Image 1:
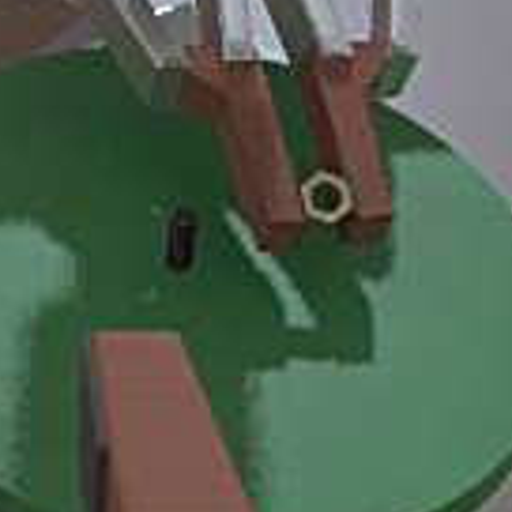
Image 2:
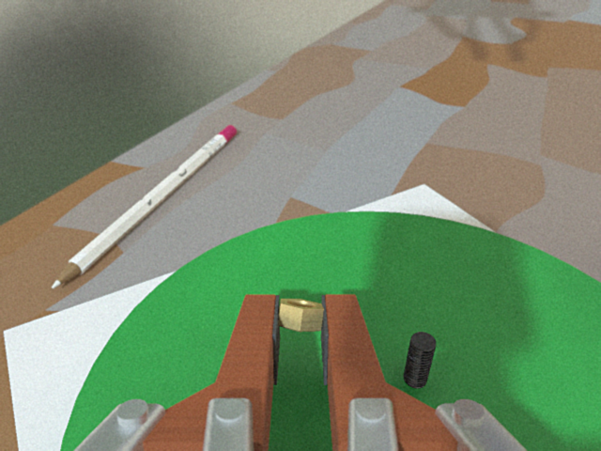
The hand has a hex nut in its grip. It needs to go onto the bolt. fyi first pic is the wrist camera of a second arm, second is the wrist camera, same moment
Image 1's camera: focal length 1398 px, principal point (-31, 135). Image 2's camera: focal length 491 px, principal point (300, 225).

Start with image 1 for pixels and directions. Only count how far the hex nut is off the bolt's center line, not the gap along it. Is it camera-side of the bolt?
No.

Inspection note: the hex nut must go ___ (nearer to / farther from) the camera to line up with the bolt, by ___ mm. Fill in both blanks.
Nearer to, 9.4 mm

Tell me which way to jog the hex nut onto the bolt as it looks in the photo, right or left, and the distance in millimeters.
Left, 26.9 millimeters

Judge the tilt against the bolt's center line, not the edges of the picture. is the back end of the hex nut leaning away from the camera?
no

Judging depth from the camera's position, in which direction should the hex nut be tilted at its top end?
Away from the camera's position
